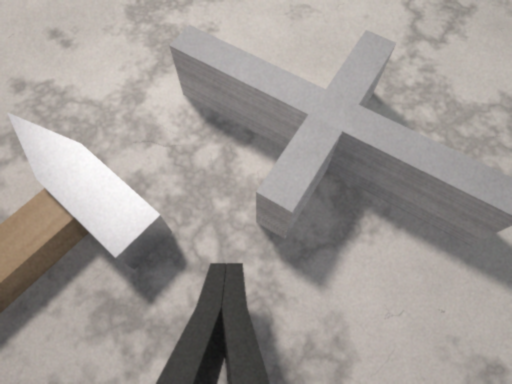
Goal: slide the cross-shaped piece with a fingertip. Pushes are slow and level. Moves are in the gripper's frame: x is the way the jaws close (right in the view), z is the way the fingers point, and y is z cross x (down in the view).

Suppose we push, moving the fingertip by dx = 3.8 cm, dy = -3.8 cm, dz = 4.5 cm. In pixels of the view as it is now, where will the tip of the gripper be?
(318, 150)

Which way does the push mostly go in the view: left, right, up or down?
up

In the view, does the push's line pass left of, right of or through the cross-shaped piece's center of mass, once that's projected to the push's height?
Through it

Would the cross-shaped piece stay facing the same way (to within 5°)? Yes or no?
Yes
